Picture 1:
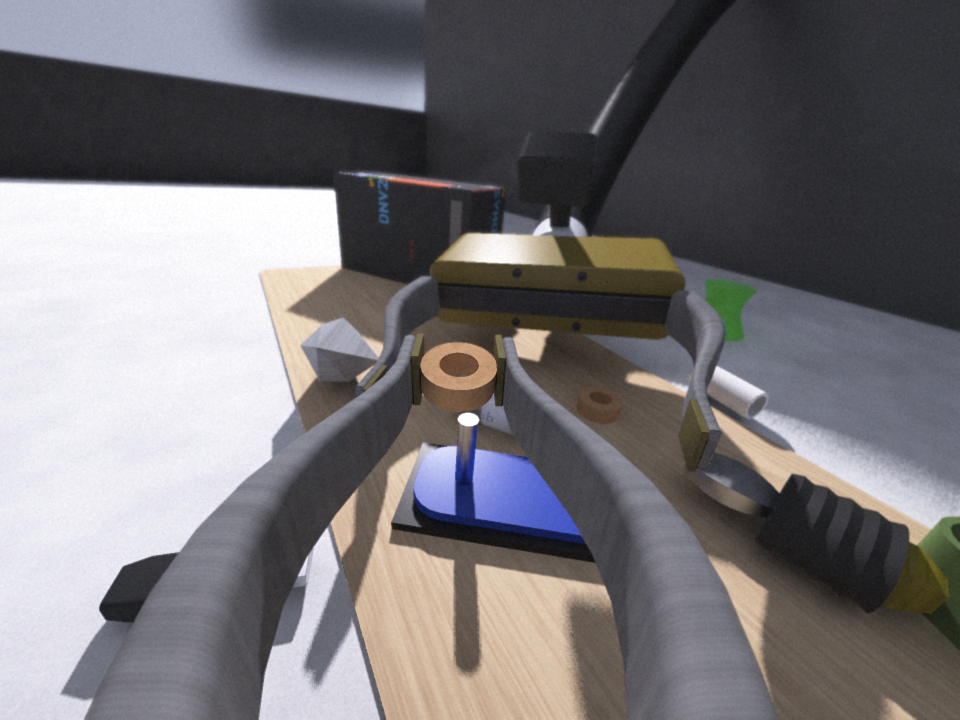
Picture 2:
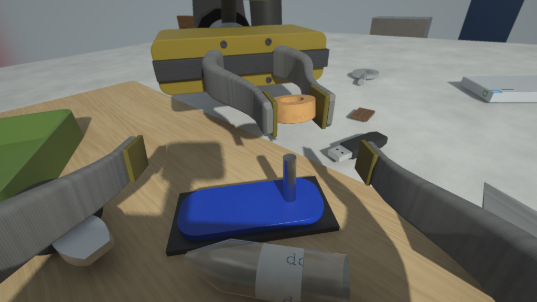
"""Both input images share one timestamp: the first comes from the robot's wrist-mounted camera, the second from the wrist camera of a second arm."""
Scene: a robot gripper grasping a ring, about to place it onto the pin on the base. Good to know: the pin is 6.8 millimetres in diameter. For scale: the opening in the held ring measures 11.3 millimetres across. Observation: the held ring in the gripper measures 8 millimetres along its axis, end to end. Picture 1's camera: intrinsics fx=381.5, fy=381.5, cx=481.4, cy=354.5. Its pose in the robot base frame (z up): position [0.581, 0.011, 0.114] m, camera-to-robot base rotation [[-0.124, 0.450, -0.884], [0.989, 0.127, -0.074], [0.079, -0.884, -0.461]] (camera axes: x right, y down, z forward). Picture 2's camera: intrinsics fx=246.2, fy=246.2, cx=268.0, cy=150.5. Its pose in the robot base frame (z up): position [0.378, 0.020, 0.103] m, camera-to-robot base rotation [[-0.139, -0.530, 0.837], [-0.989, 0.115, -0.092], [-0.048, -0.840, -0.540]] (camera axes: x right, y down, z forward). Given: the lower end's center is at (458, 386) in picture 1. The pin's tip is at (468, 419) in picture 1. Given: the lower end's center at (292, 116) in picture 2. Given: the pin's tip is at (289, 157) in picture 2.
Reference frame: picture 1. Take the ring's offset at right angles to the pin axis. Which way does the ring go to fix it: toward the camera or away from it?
Away from the camera, 7.5 mm.
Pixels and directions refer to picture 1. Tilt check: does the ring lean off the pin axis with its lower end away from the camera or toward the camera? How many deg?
away, 9 deg
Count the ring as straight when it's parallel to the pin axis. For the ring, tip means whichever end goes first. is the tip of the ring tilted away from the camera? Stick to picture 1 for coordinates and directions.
yes
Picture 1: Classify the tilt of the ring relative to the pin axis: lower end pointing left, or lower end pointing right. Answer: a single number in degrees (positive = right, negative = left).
0
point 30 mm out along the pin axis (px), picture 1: (474, 339)
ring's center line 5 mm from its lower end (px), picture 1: (458, 373)
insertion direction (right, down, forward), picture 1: [-0.08, 0.88, 0.46]
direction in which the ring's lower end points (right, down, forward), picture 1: [-0.08, 0.80, 0.60]
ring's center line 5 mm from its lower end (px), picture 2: (291, 106)
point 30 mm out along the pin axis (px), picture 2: (289, 99)
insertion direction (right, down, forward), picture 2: [0.05, 0.84, 0.54]
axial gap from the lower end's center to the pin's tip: 17.8 mm
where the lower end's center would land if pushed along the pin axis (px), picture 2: (292, 148)
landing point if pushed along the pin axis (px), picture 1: (455, 432)
